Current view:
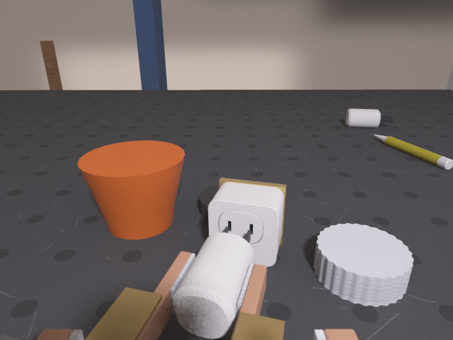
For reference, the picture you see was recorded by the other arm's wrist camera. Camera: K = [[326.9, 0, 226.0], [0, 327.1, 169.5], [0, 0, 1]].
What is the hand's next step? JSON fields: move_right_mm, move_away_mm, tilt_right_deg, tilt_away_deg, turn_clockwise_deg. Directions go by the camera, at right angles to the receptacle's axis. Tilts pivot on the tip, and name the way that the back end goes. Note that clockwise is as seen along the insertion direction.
{"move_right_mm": -0.1, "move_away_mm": 0.2, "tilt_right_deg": 0, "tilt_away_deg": 0, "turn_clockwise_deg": 0}
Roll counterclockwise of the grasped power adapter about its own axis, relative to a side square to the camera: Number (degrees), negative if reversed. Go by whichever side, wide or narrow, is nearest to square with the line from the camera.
19
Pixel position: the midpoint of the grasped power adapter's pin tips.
(238, 232)
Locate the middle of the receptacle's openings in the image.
(240, 227)
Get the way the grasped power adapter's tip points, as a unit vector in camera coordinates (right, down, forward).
[0.27, -0.37, 0.89]
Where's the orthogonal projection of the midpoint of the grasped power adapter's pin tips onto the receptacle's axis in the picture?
(238, 232)
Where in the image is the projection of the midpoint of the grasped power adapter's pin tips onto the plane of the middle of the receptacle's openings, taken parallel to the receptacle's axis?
(240, 227)
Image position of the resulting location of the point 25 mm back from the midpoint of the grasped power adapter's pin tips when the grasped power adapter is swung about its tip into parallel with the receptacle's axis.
(226, 260)
